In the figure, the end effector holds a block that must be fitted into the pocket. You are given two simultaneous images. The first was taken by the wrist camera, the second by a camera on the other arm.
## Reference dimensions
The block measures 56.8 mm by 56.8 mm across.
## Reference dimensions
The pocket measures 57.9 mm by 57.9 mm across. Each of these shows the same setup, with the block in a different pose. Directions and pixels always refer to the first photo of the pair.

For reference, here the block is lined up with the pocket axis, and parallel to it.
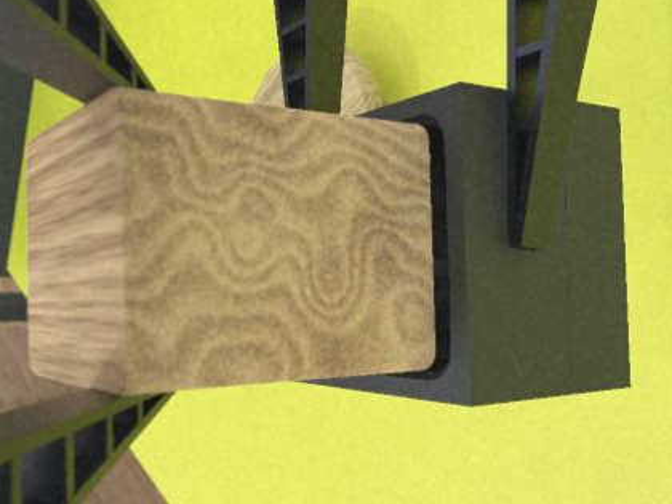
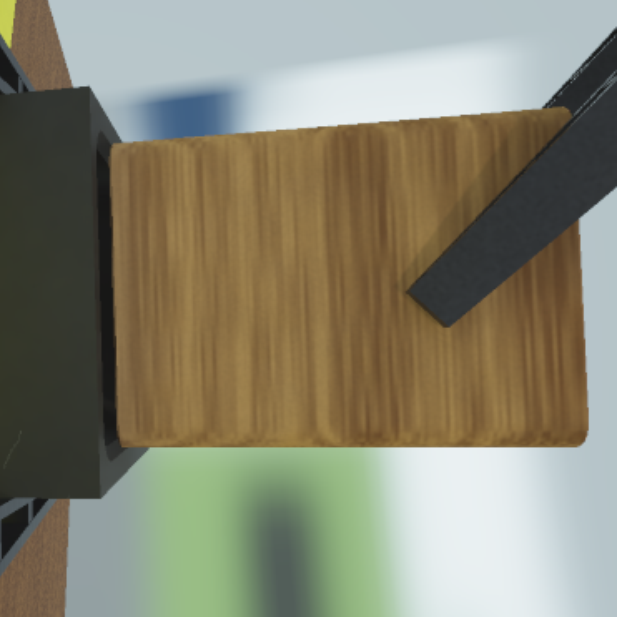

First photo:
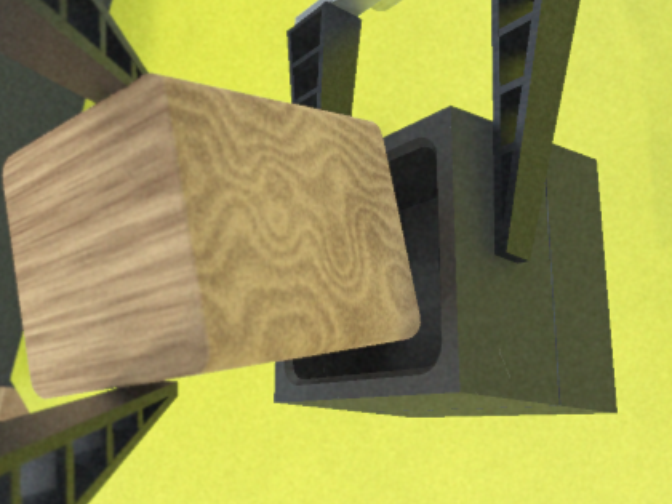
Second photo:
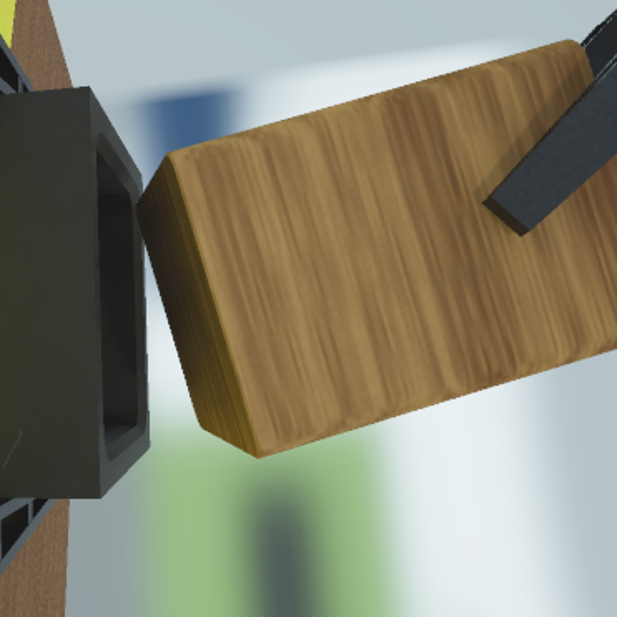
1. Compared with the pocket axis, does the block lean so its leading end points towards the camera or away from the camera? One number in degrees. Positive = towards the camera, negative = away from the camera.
-19

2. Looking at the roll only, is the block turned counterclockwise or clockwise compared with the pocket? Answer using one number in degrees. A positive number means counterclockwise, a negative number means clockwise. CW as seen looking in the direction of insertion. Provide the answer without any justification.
+2

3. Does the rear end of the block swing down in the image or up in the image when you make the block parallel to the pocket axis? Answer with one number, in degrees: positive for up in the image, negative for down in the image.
+8

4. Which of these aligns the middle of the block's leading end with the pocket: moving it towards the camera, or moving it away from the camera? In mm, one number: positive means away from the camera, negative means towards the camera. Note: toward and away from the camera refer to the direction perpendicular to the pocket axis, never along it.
-3.9

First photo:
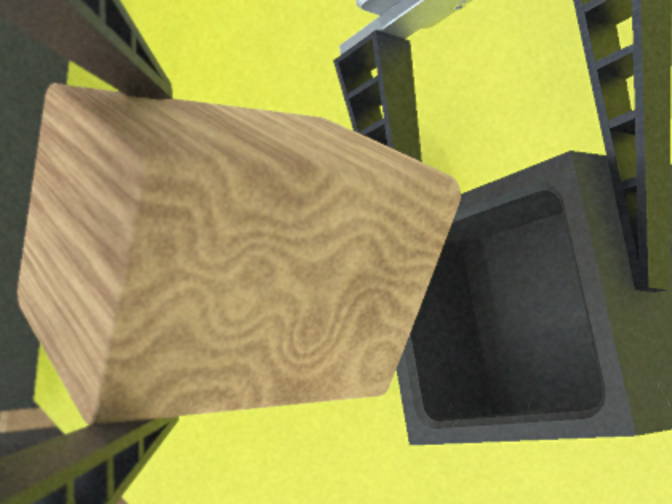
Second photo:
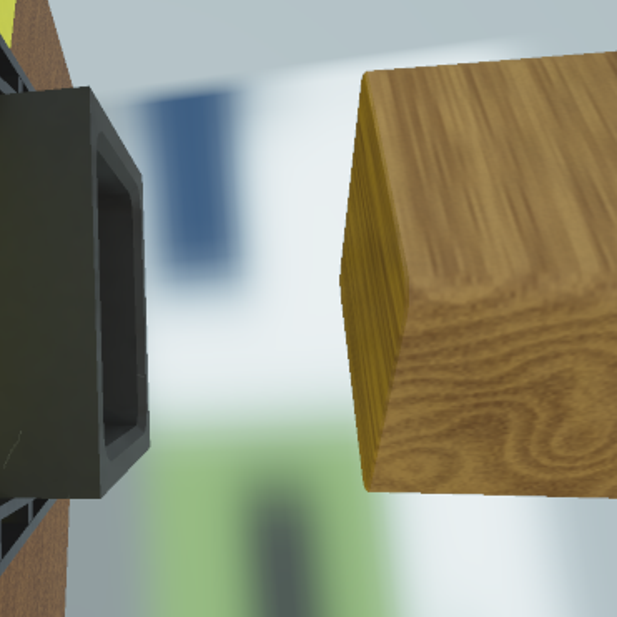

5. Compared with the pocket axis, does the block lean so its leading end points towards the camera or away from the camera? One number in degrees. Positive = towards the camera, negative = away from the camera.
+1

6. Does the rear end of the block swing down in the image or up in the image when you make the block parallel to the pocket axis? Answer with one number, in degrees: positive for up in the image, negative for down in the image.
0

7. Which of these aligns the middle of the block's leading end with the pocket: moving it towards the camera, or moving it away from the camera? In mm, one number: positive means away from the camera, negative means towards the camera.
-3.6
